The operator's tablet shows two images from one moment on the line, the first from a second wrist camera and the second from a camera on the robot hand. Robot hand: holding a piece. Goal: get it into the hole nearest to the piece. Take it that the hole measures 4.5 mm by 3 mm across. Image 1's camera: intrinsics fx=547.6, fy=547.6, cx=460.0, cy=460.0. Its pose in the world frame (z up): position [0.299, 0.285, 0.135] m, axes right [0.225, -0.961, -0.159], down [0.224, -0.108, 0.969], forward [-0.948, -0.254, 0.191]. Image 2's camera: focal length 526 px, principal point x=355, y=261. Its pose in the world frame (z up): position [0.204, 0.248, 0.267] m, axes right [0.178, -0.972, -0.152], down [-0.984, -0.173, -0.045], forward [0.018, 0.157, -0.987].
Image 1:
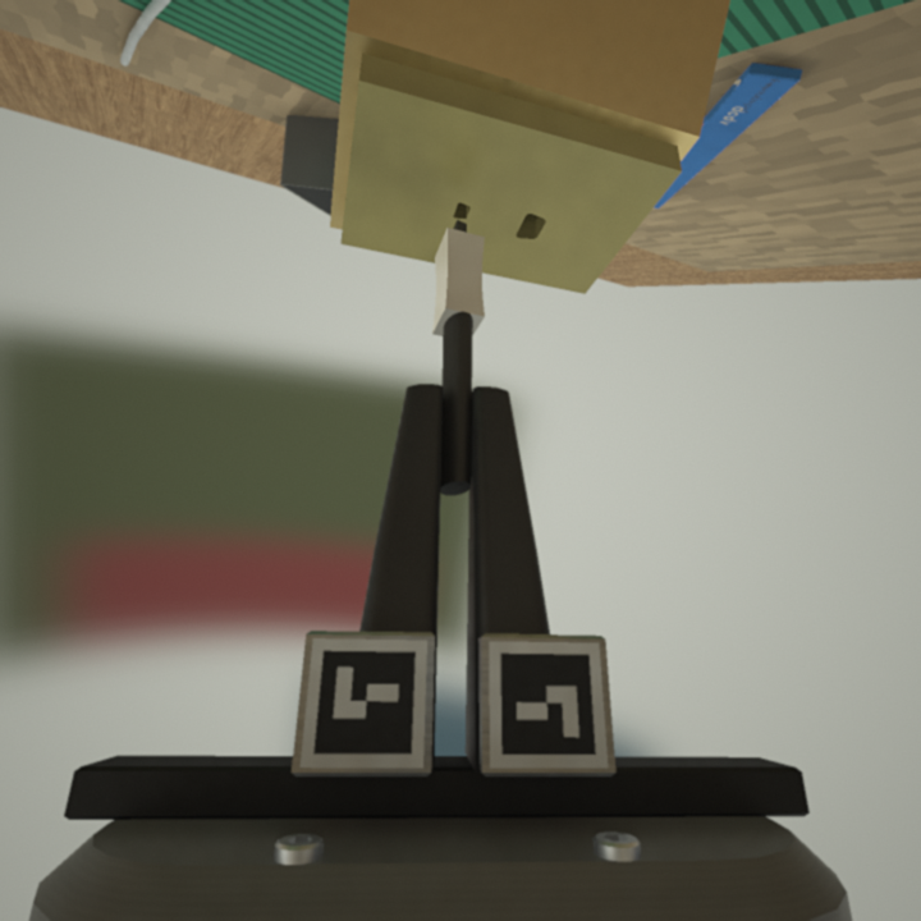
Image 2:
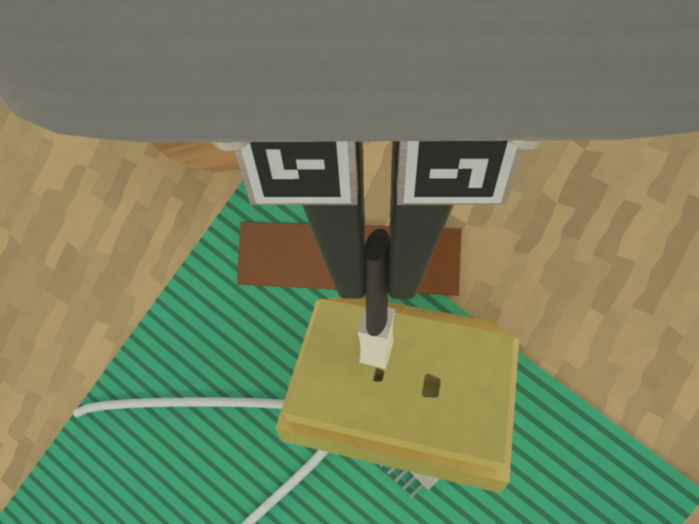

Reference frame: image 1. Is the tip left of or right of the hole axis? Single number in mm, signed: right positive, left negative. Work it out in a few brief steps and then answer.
Tip at x=459, y=227, hole at x=462, y=211
Gap along the axis ≈ 6.6 mm
Pushed straight in, it lands at x=459, y=203
Its miss has a component of 2.4 px left
Scale that way ≈ 4.64 px/mm
Offset = 2.4 / 4.64 = 0.5 mm
Answer: -0.5
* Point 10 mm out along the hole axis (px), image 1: x=461, y=248
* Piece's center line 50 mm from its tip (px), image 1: x=455, y=449
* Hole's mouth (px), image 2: x=378, y=375
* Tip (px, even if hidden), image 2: x=376, y=359
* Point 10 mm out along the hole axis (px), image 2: x=379, y=361
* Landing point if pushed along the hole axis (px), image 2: x=376, y=368
